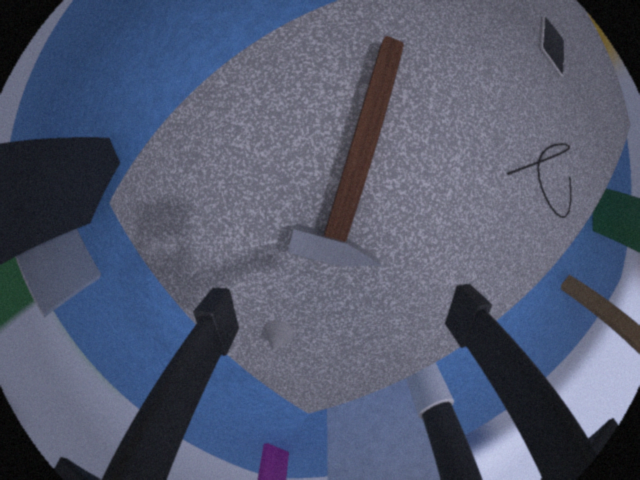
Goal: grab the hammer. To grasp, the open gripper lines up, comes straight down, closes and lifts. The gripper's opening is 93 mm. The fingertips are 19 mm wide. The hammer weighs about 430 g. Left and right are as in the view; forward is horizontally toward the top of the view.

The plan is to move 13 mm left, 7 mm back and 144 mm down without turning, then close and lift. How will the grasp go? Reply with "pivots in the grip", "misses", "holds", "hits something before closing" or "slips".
holds
